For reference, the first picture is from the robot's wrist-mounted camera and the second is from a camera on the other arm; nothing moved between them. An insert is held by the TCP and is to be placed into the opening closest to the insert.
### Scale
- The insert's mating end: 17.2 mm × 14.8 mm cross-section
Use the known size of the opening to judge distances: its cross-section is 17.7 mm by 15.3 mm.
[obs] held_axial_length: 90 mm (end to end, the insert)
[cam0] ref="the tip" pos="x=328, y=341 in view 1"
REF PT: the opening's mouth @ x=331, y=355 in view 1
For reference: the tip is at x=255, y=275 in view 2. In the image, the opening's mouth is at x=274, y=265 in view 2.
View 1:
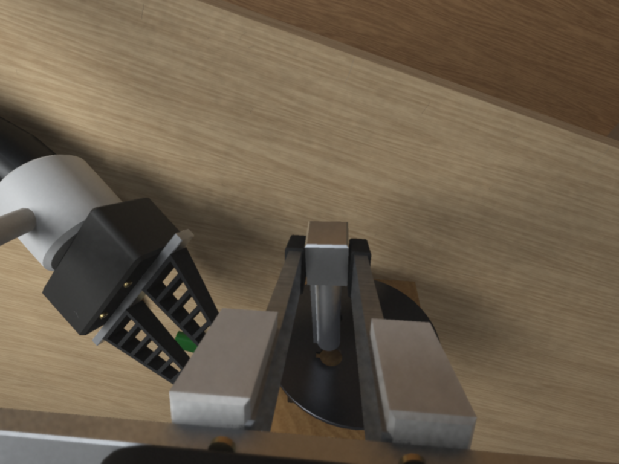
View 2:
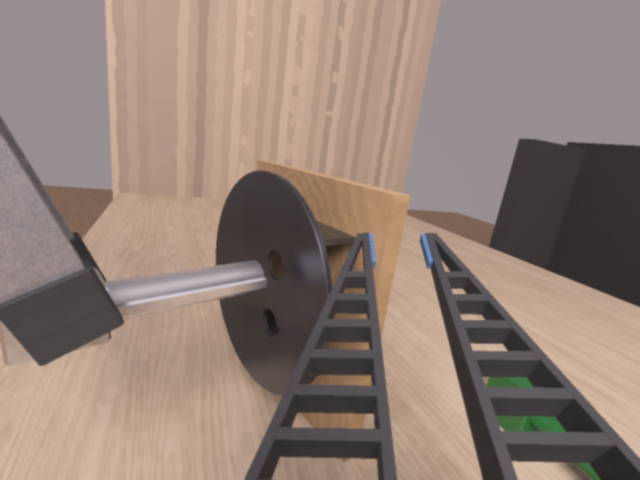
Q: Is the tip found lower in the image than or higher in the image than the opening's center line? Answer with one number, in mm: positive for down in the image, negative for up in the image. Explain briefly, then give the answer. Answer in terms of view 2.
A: Tip at x=255, y=275, opening at x=274, y=265
Gap along the axis ≈ 11.4 mm
Pushed straight in, it lands at x=276, y=272
Its miss has a component of 7.7 px down in the image
Scale that way ≈ 2.01 px/mm
Offset = 7.7 / 2.01 = 3.8 mm
Final answer: 3.8

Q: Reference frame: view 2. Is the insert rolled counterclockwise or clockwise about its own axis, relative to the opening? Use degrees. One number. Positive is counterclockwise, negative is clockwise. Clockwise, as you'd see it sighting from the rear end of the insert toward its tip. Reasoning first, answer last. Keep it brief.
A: Across its tip, its midline runs from x=254, y=289 to x=256, y=261
Matched to the opening, that would run from x=254, y=289 to x=256, y=261
So it's rolled about 0°
Final answer: 0

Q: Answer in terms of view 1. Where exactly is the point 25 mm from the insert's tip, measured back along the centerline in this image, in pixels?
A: x=328, y=316

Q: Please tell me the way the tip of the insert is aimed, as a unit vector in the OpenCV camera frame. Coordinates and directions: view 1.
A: [0.04, 0.79, 0.61]

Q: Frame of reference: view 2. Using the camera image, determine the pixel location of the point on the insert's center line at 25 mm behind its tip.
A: x=204, y=284

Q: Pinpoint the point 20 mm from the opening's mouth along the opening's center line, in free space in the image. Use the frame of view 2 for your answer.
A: x=237, y=270

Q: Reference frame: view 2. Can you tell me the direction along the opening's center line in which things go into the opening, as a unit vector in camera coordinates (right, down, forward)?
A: [0.77, -0.08, 0.63]

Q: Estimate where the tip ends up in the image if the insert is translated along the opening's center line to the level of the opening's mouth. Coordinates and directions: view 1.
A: x=327, y=351

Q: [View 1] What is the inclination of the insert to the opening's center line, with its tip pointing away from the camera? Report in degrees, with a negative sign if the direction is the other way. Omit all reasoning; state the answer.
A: 0
